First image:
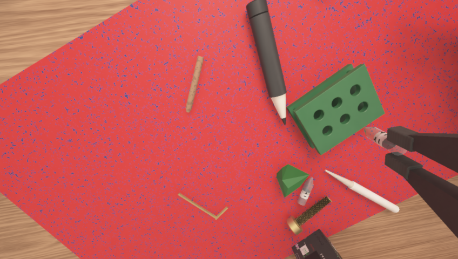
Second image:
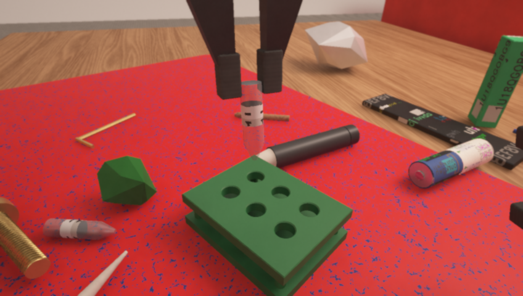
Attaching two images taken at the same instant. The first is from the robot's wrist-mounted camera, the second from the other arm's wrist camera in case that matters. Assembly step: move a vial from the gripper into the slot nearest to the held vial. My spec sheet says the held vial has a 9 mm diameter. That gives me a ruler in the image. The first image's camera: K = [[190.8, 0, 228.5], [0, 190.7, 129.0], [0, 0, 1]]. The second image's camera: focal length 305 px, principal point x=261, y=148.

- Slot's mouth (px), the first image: x=345, y=119
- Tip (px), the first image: x=365, y=128
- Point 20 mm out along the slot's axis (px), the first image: x=362, y=125
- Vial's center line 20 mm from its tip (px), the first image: x=383, y=139
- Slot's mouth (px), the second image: x=255, y=209
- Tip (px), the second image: x=254, y=159
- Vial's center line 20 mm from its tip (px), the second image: x=252, y=116
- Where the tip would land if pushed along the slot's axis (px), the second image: x=254, y=204
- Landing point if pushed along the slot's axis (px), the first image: x=341, y=119
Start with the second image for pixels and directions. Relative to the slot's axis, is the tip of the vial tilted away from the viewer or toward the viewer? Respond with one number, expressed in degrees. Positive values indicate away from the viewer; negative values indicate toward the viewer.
-8
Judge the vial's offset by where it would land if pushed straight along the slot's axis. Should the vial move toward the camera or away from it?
toward
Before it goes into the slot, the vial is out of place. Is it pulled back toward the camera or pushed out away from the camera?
Pushed out
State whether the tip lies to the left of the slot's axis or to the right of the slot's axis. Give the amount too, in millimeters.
0.8 mm left
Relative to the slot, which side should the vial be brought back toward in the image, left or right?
Right
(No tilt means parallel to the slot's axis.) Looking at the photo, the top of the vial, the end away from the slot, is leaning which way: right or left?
left
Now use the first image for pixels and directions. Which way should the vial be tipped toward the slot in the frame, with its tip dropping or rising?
dropping
